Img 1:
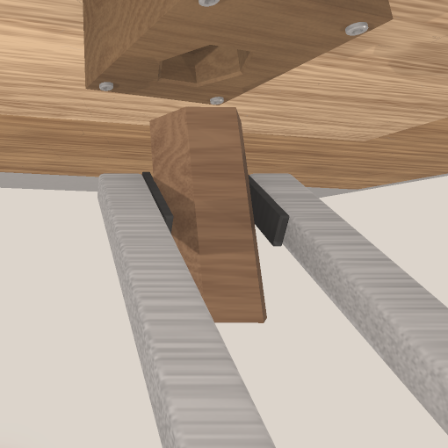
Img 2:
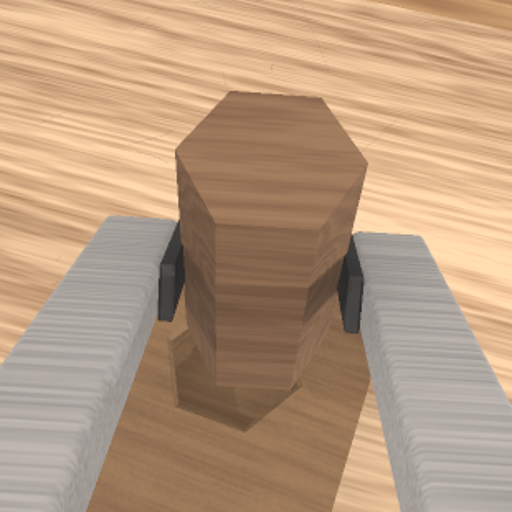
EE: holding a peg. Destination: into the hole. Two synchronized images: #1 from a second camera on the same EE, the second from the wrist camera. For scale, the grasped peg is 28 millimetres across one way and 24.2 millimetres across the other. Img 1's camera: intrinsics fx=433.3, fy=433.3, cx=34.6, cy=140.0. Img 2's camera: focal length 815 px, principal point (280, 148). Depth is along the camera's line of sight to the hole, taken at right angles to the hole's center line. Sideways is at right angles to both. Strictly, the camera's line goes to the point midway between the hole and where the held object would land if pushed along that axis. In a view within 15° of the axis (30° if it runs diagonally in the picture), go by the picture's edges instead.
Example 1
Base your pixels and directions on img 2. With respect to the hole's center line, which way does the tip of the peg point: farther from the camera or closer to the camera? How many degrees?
0°

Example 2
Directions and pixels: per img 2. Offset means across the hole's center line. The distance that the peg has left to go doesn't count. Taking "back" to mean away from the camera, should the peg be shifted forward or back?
back

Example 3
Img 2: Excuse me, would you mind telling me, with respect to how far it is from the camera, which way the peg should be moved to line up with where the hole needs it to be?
Farther from the camera

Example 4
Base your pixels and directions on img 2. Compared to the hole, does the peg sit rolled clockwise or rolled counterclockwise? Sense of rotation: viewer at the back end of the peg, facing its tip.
Counterclockwise
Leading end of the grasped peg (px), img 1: (195, 121)
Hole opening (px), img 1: (202, 68)
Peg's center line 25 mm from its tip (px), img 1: (203, 203)
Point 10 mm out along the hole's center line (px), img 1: (206, 97)
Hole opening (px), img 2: (233, 360)
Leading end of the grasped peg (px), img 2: (257, 328)
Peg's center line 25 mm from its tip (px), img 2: (262, 264)
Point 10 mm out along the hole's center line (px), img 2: (233, 340)
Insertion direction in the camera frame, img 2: [-0.05, 0.63, 0.78]
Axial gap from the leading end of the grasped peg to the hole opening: 18 mm
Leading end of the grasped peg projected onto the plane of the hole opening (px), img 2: (254, 367)
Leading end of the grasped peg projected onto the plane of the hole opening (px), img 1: (189, 66)
